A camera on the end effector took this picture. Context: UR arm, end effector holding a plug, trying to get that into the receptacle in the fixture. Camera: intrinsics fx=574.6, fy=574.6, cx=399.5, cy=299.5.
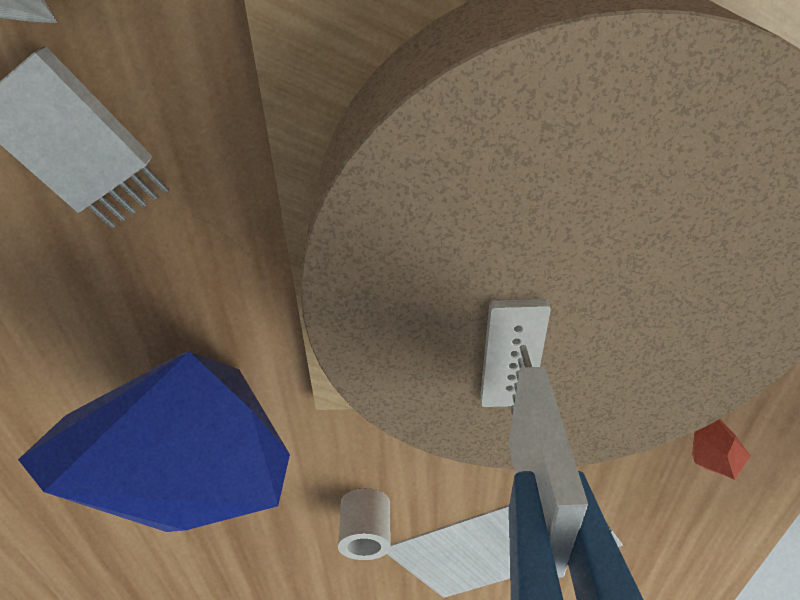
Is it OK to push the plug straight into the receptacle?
Yes. It's lined up and straight, so slide it straight in.
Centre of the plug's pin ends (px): (518, 378)
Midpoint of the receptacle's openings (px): (513, 360)
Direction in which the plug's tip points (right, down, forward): [-0.03, -0.63, 0.77]
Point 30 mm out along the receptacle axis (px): (544, 487)
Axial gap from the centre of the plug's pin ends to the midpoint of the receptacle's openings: 5 mm
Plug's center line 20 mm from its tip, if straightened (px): (538, 462)
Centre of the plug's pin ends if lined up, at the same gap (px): (518, 378)
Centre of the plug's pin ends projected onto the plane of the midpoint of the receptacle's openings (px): (513, 360)
